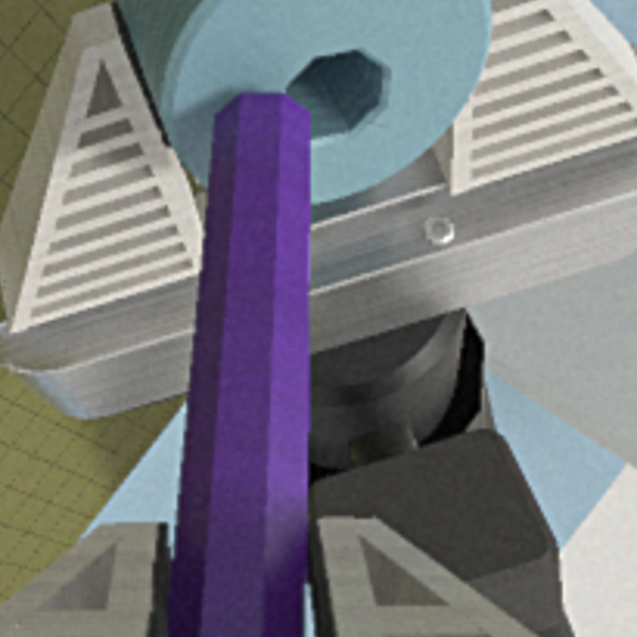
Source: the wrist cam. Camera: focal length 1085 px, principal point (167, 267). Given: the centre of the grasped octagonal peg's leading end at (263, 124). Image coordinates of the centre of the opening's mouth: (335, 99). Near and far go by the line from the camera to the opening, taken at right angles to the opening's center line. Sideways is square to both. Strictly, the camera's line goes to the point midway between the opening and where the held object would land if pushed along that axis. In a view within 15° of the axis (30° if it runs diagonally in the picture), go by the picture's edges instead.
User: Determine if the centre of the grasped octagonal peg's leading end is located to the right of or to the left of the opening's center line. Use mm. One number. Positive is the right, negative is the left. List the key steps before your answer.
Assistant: Tip at (263, 124), opening at (335, 99)
Gap along the axis ≈ 1.9 mm
Pushed straight in, it lands at (258, 114)
Its miss has a component of 74.6 px to the left
Scale that way ≈ 8.99 px/mm
Offset = 74.6 / 8.99 = 8.3 mm
Answer: -8.3
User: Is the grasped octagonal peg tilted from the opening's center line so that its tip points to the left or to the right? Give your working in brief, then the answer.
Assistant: Tip at (263, 124)
50 mm back along its center line: (241, 536)
If it were straight, that would be at (445, 506)
The difference has a component of 192.7 px to the left
At about 12.29 px/mm, that's 192.7 / 12.29 = 15.7 mm
Its tail end leans asin(15.7 / 50) = 18° that way, so its tip points to the right
Answer: right
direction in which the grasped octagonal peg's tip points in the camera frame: [0.09, -0.76, 0.65]
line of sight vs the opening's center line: 43°
